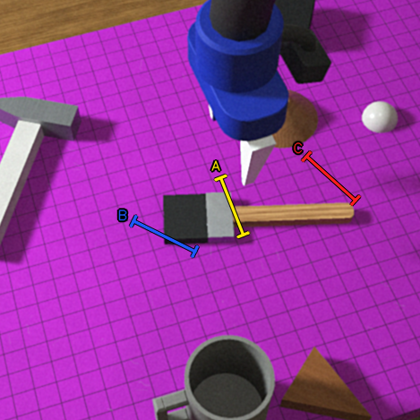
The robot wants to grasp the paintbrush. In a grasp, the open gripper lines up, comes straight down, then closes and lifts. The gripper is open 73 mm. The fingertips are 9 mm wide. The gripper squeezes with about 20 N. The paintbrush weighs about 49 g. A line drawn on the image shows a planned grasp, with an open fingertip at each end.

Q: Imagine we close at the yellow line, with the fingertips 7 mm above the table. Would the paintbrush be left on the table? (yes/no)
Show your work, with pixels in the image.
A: Open fingertips: (220, 177) and (243, 234)
Way in: clear.
The fingers overlap it by 6 mm from their tips.
Width at the pads: 38 mm
Once gripped, the pads press on it about 15° from head-on.
Weight: about 49 g
Center of mass: (235, 216), 8 mm horizontally from the middle of where it's gripped
The pads can hold that.
Answer: no
